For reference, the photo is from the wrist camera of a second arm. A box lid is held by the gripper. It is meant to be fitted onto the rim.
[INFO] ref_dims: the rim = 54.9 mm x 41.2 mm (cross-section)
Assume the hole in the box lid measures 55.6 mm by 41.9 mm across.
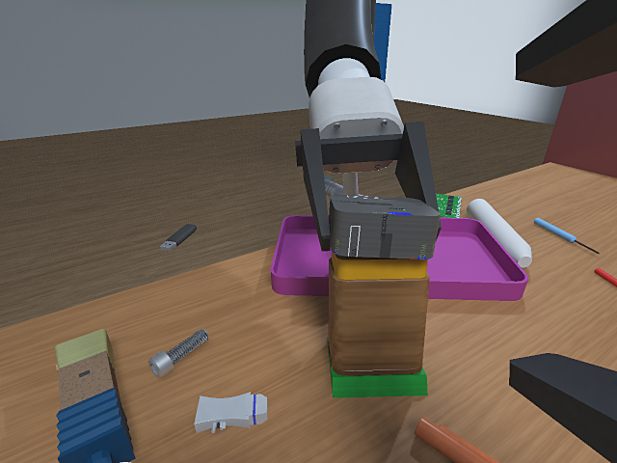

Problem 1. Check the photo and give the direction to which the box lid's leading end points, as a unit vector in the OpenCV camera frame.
[-0.05, 0.95, 0.31]
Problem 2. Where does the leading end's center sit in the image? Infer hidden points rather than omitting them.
(376, 244)
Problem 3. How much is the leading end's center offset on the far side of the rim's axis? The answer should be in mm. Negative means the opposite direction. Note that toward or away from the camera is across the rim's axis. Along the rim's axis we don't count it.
-5.7
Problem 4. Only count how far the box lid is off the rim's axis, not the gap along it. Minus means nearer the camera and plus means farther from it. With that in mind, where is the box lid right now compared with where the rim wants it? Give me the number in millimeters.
-5.7 mm
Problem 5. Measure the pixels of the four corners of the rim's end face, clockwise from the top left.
(330, 240), (409, 238), (431, 258), (337, 260)
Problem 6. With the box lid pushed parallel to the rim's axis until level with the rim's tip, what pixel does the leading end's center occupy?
(376, 251)
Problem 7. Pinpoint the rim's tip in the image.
(376, 248)
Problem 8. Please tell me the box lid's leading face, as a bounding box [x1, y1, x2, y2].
[326, 231, 437, 260]
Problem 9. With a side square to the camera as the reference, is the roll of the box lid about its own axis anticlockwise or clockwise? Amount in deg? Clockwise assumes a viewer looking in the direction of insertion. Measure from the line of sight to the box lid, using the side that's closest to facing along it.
anticlockwise, 14°
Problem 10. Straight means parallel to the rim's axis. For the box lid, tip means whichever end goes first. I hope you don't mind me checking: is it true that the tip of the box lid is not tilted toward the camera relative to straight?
Yes
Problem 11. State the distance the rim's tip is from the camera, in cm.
23.0 cm
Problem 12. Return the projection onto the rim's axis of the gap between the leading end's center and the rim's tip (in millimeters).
4.5 mm
